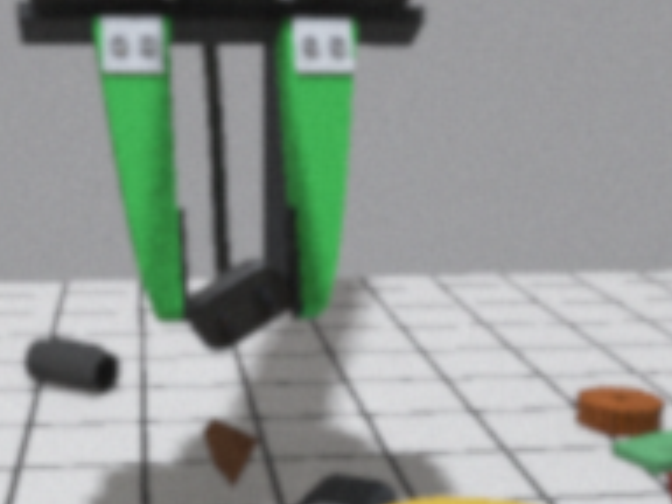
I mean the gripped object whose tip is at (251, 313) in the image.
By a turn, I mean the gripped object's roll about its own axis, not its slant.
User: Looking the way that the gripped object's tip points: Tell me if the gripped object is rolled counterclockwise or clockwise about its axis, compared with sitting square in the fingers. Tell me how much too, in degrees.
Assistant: Clockwise, 31 deg
